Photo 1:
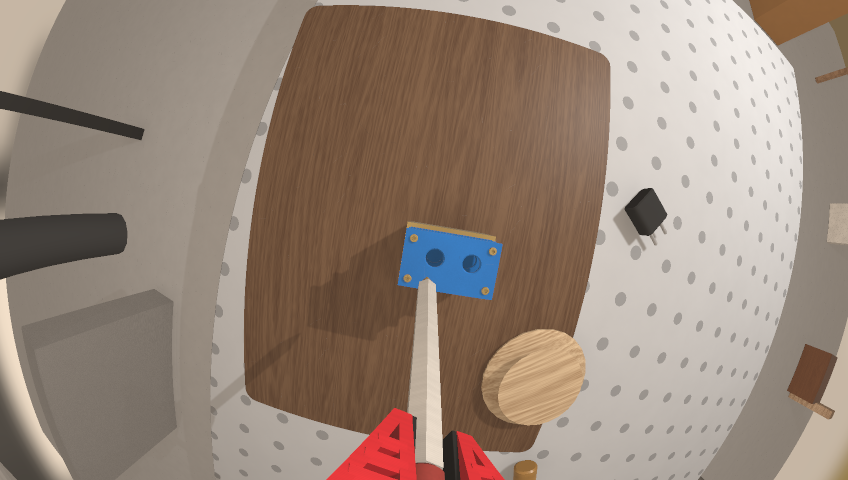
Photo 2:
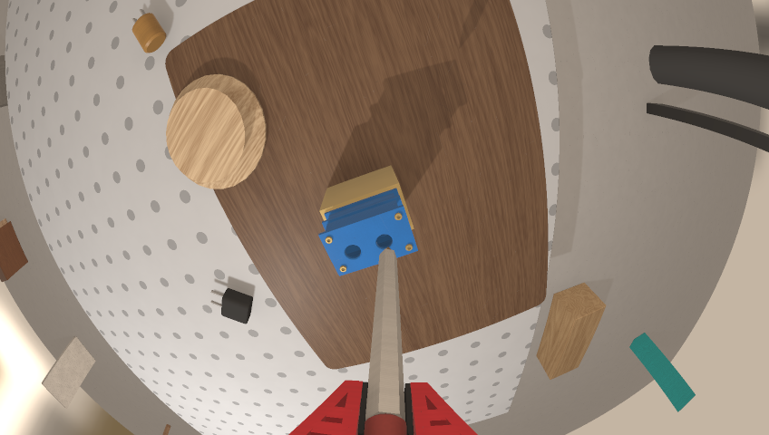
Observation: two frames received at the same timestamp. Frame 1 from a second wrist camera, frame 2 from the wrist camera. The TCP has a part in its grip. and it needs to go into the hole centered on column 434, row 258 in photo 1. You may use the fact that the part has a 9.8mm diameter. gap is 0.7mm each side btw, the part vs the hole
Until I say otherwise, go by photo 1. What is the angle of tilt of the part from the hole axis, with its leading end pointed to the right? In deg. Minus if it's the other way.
-1
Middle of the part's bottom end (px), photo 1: (426, 277)
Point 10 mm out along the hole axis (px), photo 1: (434, 260)
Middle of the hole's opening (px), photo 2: (384, 241)

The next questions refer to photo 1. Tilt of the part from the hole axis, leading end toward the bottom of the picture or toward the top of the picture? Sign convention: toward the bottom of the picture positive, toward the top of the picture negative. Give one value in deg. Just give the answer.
-11
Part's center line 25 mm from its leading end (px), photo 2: (388, 264)

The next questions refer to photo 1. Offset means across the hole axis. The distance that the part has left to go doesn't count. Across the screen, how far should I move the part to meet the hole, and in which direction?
4 mm to the right
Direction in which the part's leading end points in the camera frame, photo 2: [0.02, -0.26, 0.97]
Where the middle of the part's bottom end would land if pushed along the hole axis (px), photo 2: (384, 230)
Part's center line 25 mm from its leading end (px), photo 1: (426, 297)
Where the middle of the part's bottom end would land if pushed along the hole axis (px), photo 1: (427, 270)
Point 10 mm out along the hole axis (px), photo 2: (385, 249)
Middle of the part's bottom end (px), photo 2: (388, 247)

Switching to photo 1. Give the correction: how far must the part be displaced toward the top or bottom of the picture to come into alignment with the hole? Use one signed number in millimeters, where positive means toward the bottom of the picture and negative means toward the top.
-8 mm

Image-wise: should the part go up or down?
Up
